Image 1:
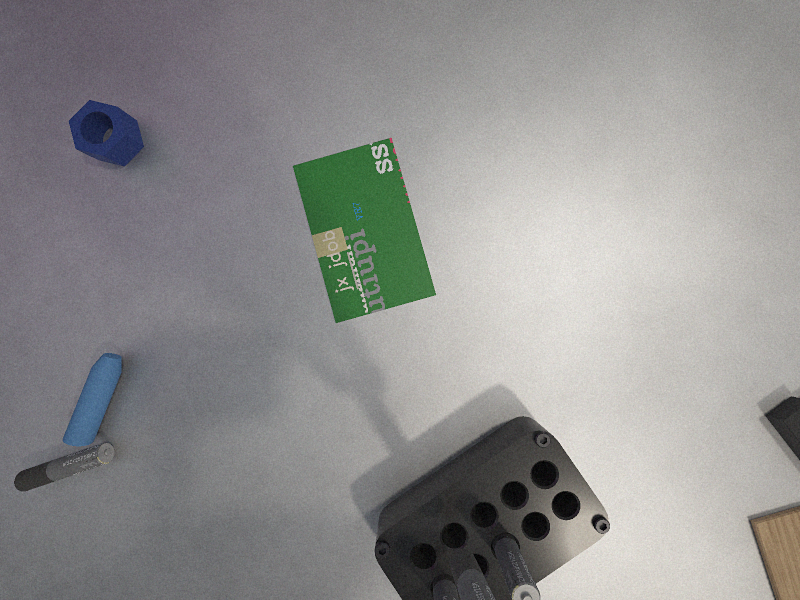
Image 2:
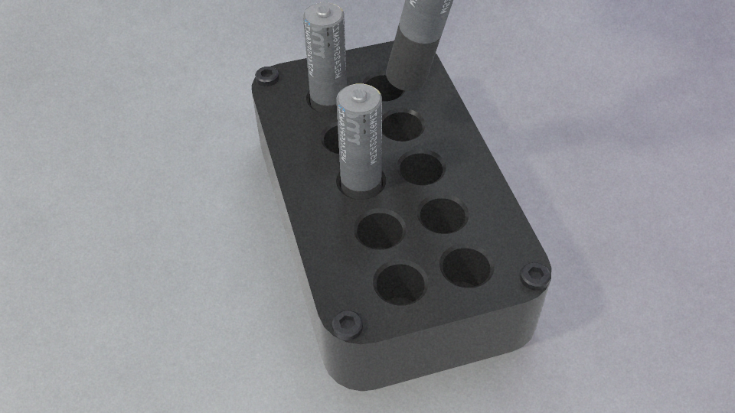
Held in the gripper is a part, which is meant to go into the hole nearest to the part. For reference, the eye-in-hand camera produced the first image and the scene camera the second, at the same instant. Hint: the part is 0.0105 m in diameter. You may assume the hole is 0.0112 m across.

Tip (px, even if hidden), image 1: (462, 563)
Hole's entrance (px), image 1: (454, 536)
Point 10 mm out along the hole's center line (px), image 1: (457, 551)
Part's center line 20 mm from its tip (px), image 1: (473, 590)
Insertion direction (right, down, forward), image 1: [0.02, 0.03, 1.00]
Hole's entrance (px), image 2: (401, 124)
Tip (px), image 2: (405, 76)
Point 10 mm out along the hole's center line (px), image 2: (402, 97)
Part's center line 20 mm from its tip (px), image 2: (423, 18)
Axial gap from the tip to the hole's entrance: 18.3 mm
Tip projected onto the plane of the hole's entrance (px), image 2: (403, 127)
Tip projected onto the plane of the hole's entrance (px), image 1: (456, 534)

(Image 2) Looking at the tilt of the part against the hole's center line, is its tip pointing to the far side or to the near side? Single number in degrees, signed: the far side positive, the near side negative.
5

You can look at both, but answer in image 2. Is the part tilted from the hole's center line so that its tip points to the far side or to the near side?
Far side

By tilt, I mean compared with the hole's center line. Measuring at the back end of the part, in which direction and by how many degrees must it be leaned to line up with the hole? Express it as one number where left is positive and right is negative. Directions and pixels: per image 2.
+10°

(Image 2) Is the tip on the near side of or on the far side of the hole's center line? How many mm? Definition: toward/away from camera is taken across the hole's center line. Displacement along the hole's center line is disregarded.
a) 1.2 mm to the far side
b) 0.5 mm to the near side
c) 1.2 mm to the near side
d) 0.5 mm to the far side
c

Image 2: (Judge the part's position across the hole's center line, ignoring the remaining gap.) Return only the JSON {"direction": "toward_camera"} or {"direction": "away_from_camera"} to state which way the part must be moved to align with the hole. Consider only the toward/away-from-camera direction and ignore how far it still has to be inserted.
{"direction": "away_from_camera"}

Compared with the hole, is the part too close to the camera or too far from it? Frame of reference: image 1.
Too close

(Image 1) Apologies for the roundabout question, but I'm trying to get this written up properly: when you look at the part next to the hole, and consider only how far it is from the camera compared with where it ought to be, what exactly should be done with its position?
Move it farther from the camera
